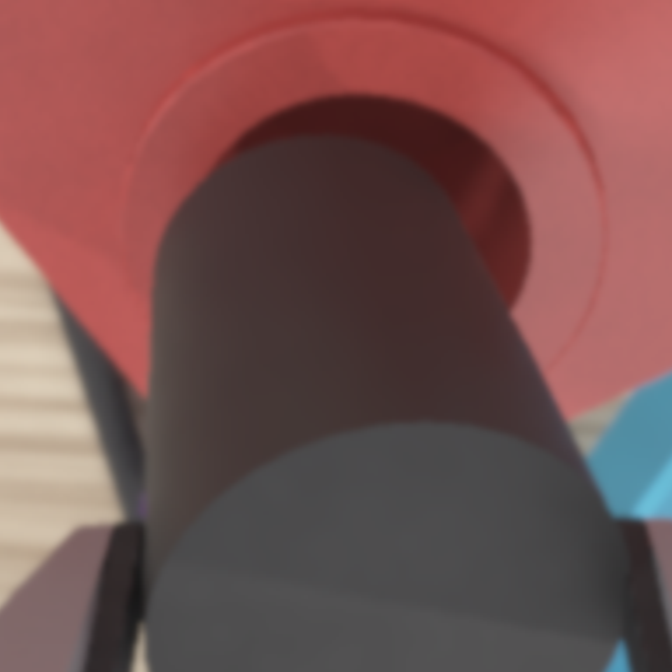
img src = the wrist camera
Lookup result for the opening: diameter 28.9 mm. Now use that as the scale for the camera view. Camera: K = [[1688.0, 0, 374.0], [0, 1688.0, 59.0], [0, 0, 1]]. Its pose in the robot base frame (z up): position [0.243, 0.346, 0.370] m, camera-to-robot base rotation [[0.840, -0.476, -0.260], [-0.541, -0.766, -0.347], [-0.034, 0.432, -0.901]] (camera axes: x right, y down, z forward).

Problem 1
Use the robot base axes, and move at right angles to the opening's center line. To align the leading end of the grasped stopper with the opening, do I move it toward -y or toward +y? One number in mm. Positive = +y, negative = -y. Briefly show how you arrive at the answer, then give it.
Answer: Move to the right ≈ 3.9 mm, along [0.79, -0.62, 0.00]
Move away from the viewer ≈ 0.3 mm, along [-0.62, -0.79, 0.00]
y: 3.9 × -0.62 + 0.3 × -0.79 = -2.7 mm
=> -2.7
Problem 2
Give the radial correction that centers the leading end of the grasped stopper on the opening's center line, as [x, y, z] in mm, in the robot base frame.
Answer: [2.9, -2.6, 0.0]
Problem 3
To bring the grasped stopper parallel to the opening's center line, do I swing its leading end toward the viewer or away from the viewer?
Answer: Toward
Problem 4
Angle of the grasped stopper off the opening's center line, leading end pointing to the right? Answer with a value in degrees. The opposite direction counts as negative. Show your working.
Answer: Leading end at [311, 276]
30 mm back along its center line: [368, 520]
If it were straight, that would be at [280, 527]
The difference has a component of 86.6 px to the right
At about 15.28 px/mm, that's 86.6 / 15.28 = 5.7 mm
Its tail end leans asin(5.7 / 30) = 11° that way, so its leading end points to the left
=> -11
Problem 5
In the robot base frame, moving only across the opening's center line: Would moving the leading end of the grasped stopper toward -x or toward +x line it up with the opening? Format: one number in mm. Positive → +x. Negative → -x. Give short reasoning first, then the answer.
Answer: Move to the right ≈ 3.9 mm, along [0.79, -0.62, 0.00]
Move away from the viewer ≈ 0.3 mm, along [-0.62, -0.79, 0.00]
x: 3.9 × 0.79 + 0.3 × -0.62 = 2.9 mm
=> 2.9
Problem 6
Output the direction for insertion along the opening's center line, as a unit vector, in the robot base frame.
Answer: [0.00, 0.00, -1.00]
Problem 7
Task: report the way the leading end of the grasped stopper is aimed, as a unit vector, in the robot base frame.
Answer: [-0.17, 0.09, -0.98]
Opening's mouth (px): [361, 245]
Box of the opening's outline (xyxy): [192, 93, 531, 383]
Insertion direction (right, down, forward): [0.03, -0.43, 0.90]
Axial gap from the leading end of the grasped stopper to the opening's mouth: 6.0 mm
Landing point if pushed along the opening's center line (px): [316, 237]
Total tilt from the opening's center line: 11°
